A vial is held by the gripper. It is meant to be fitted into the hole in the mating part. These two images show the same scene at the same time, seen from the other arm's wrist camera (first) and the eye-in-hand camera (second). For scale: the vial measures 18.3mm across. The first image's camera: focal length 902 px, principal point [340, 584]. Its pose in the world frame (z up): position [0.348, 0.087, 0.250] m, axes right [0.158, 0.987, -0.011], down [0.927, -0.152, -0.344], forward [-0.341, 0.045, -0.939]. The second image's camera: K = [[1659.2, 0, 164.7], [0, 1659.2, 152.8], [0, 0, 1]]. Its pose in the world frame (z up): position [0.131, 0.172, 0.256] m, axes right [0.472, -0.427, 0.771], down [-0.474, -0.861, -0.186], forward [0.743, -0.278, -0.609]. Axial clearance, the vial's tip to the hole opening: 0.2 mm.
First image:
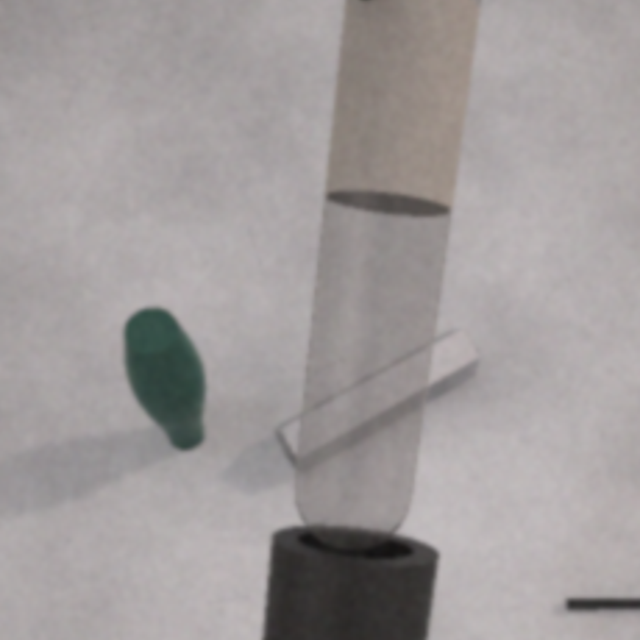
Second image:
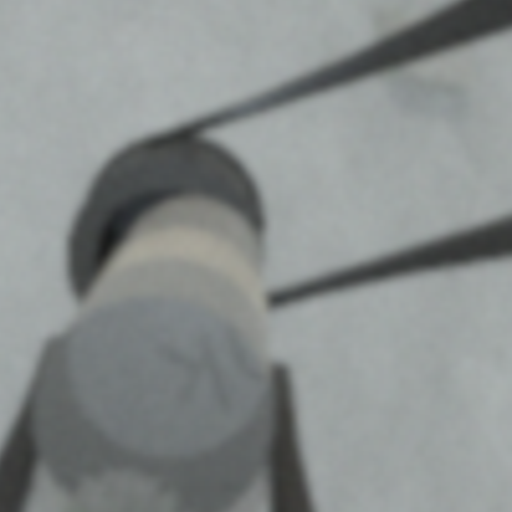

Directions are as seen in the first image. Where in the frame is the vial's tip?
[346, 547]
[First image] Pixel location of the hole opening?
[355, 544]
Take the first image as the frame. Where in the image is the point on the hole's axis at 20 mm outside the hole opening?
[370, 418]
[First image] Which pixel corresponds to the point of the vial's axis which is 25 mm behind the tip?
[366, 385]
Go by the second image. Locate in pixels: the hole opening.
[164, 257]
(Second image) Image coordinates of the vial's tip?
[194, 259]
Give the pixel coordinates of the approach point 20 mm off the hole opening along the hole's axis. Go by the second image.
[159, 276]
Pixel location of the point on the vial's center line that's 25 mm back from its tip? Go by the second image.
[188, 283]
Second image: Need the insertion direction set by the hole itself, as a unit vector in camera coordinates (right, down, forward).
[0.03, -0.06, 1.00]
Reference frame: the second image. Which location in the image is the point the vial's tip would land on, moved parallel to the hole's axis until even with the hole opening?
[194, 258]
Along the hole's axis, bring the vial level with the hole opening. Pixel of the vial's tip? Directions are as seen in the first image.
[346, 548]
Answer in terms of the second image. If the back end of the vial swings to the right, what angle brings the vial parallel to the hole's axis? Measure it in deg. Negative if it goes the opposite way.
1.0
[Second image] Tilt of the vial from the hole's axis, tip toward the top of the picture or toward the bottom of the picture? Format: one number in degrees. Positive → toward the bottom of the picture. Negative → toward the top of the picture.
0.1
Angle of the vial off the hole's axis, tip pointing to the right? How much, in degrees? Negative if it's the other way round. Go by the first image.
-0.4
